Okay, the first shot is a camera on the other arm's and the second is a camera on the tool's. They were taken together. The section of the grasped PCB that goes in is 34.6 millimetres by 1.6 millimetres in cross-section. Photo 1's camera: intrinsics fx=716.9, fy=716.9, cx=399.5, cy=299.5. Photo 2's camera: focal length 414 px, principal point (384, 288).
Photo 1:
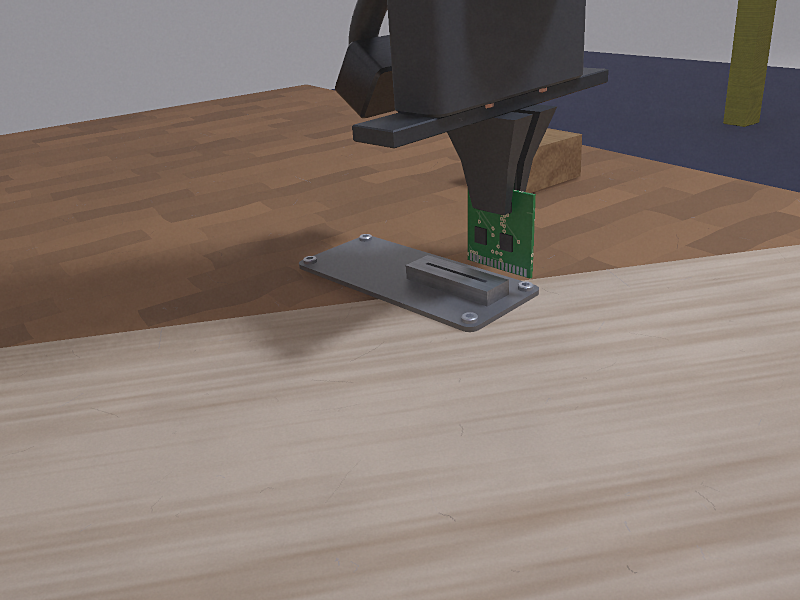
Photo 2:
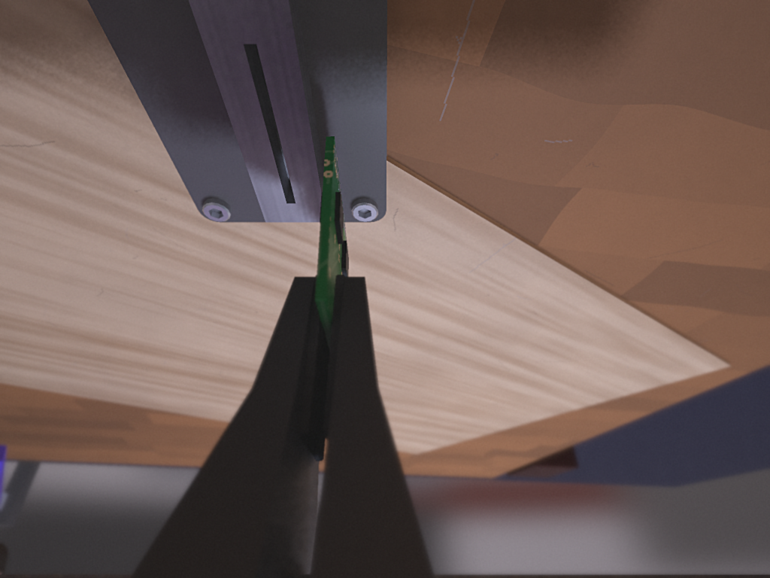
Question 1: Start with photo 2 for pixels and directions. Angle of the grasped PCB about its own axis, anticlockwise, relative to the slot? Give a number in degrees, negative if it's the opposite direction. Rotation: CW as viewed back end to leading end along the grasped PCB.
0
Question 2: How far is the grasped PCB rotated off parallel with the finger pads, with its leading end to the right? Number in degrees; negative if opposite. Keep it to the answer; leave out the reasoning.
-2
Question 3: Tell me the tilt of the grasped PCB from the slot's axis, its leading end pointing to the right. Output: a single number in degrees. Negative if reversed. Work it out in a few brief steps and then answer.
Leading end at (338, 201)
10 mm back along its center line: (337, 236)
If it were straight, that would be at (335, 235)
The difference has a component of 1.7 px to the right
At about 4.76 px/mm, that's 1.7 / 4.76 = 0.4 mm
Its back end leans asin(0.4 / 10) = 2° that way, so its leading end points to the left
Final answer: -2
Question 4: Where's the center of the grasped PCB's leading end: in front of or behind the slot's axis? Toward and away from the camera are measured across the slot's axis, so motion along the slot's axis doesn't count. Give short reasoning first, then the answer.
Photo 2: leading end at (338, 201), slot at (274, 138)
Photo 1: leading end at (498, 268), slot at (455, 272)
Let g be the gap along the axis, d the offset away from photo 2's camera, and s the offset to the right in photo 2
s ≈ 15.0 mm
In photo 2 it looks 8.7 mm out along the axis: 0.62 g + 0.77 d - 0.11 s = 8.7
In photo 1 it looks 0.7 mm out along the axis: 0.92 g - 0.34 d + 0.22 s = 0.7
Solving: g = 1.7 mm, d = 12.1 mm
Final answer: Behind
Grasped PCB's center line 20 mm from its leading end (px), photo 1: (499, 225)
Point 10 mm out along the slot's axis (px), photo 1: (454, 251)
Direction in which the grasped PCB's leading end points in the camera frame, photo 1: [0.04, 0.91, 0.42]
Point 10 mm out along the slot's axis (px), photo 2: (266, 172)
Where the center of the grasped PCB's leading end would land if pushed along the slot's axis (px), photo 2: (339, 196)
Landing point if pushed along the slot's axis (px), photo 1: (498, 272)
